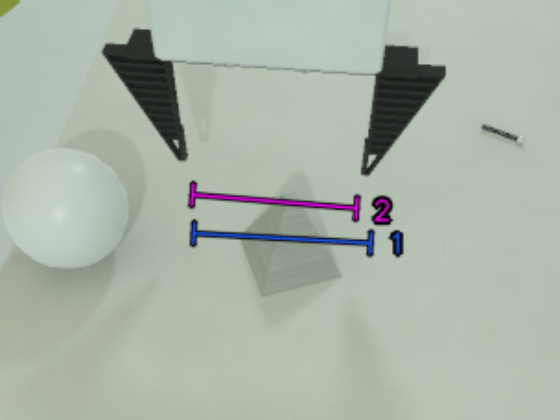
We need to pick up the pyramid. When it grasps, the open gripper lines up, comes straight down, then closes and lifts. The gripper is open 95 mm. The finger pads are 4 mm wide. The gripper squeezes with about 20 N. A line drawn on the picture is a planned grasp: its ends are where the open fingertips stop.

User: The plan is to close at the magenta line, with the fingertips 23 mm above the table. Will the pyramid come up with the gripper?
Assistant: No.
